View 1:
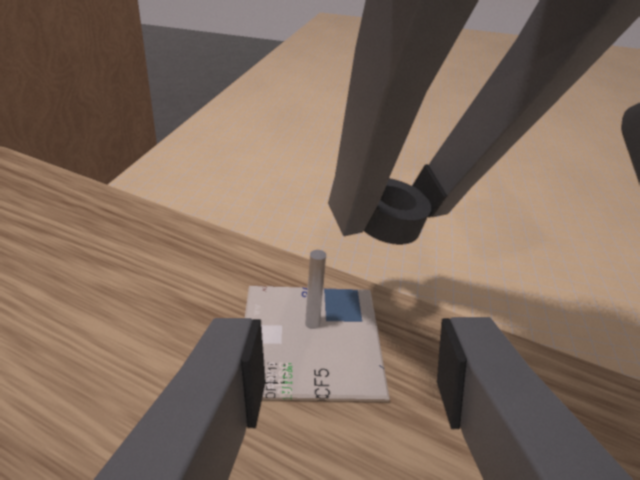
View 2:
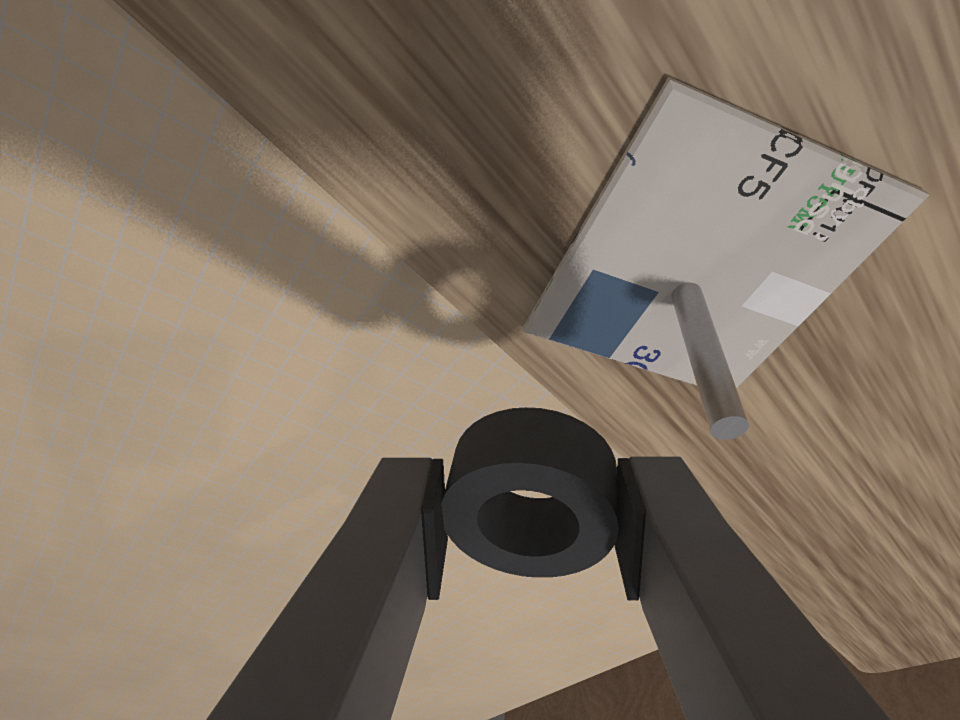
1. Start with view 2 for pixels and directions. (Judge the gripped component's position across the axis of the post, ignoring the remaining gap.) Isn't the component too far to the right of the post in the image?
No
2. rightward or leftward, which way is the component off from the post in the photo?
leftward
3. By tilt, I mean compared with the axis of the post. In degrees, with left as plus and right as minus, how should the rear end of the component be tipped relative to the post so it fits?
-5°
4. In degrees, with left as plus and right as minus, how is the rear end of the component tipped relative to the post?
+5°
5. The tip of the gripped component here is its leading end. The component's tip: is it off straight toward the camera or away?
Away, by 9°.
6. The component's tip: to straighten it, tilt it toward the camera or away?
Toward, by 9°.
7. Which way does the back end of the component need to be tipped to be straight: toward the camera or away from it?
The back end needs to be tipped away from the camera.
